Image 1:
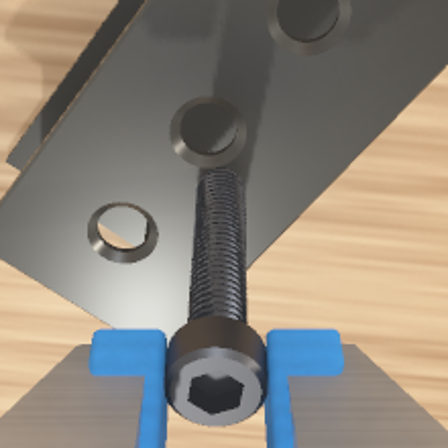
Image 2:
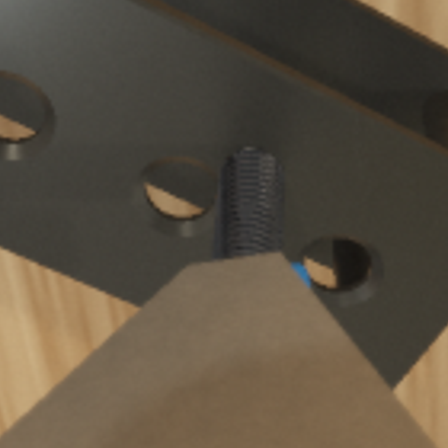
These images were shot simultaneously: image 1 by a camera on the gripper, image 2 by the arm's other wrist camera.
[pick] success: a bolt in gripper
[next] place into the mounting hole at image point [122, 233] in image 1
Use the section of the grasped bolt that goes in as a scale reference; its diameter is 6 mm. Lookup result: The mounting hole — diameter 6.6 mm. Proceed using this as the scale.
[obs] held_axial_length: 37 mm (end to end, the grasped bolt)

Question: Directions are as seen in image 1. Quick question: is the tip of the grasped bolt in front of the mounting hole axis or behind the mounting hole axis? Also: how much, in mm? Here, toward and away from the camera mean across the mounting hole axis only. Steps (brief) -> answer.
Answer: Image 1: tip at (220, 189), mounting hole at (122, 233)
Image 2: tip at (252, 174), mounting hole at (338, 271)
Let g be the gap along the axis, d the offset away from image 1's camera, and s the offset to the right in image 1
s ≈ 11.3 mm
In image 1 it looks -7.5 mm out along the axis: 0.53 g + 0.85 d - 0.08 s = -7.5
In image 2 it looks -7.6 mm across the axis (right is positive): 1.0 d + 0.02 s = -7.6
Solving: g = 0.1 mm, d = -7.8 mm
=> 7.8 mm in front

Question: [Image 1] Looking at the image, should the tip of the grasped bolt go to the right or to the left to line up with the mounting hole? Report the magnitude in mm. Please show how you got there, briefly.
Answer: Tip at (220, 189), mounting hole at (122, 233)
Gap along the axis ≈ 0.1 mm
Pushed straight in, it lands at (220, 188)
Its miss has a component of 92.7 px to the right
Scale that way ≈ 8.2 px/mm
Offset = 92.7 / 8.2 = 11.3 mm
=> 11.3 mm left
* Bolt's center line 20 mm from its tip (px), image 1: (218, 283)
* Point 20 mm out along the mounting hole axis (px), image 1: (104, 330)
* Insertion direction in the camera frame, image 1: [0.02, -0.63, 0.78]
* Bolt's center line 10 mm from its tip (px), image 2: (248, 237)
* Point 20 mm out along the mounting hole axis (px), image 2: (343, 412)
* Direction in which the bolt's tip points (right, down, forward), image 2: [0.03, -0.67, 0.75]
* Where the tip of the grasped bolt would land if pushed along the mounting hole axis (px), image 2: (252, 173)

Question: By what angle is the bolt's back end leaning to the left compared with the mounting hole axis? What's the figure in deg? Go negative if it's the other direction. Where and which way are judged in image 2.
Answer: 0

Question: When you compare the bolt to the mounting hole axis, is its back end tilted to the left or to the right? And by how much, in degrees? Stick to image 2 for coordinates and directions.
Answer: 0°
